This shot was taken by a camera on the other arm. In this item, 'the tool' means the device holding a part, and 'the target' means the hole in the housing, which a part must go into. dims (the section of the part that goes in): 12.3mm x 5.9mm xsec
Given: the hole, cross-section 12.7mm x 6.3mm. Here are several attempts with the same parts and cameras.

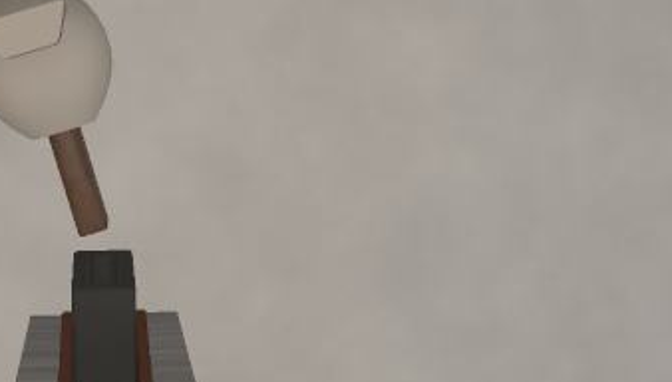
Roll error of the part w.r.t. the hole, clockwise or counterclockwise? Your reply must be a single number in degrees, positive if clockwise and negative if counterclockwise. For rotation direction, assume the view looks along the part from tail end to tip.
0

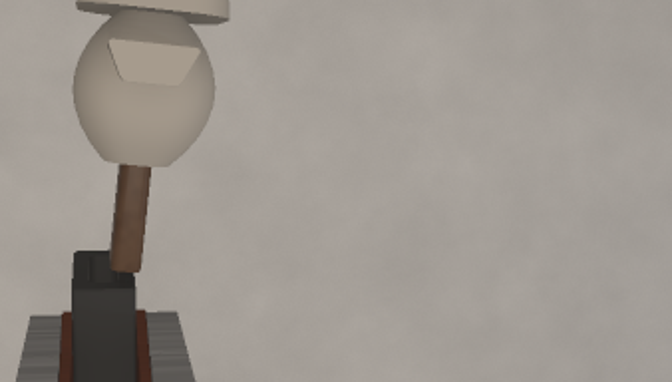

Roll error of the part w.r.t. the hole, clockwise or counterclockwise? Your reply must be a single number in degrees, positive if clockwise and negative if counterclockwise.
0

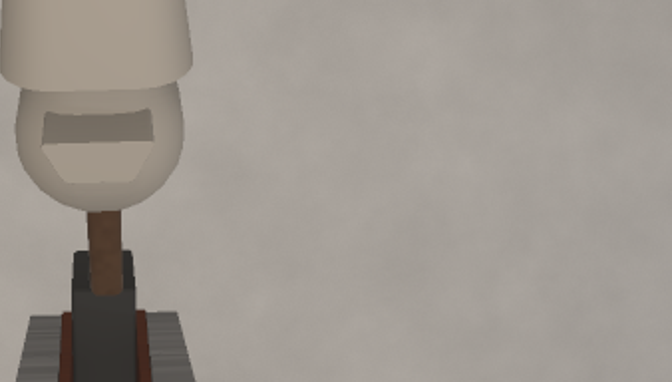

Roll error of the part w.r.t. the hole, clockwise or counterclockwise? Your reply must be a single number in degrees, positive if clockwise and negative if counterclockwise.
+1

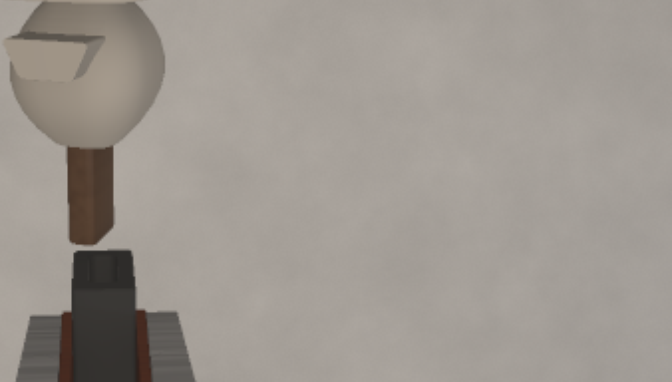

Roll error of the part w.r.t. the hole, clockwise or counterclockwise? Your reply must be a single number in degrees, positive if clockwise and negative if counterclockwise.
+23

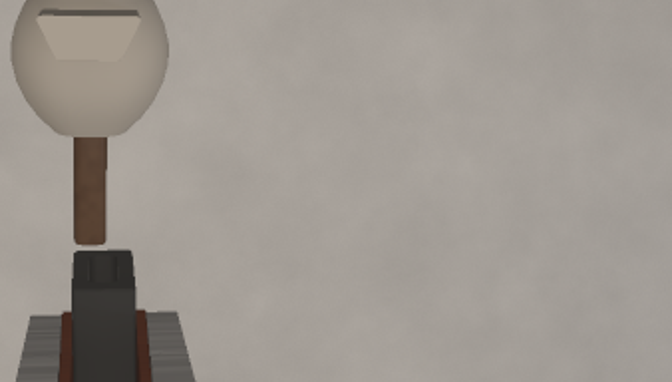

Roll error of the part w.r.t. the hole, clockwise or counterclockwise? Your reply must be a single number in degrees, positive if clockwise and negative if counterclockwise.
0

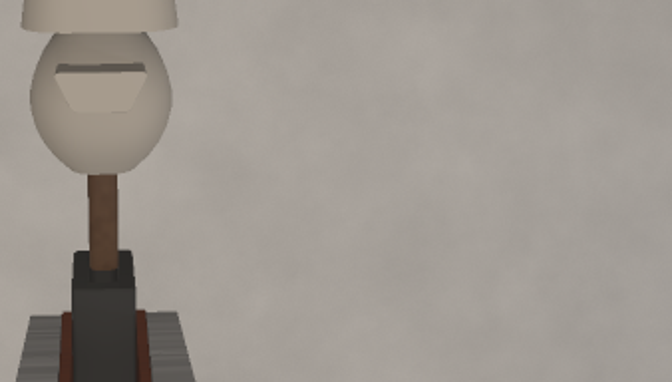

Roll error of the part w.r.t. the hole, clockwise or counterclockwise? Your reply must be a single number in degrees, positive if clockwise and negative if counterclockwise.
0

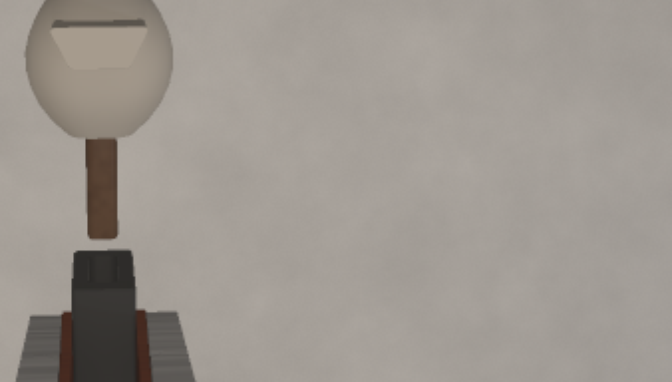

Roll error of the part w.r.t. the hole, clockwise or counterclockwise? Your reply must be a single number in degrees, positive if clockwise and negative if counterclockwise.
0
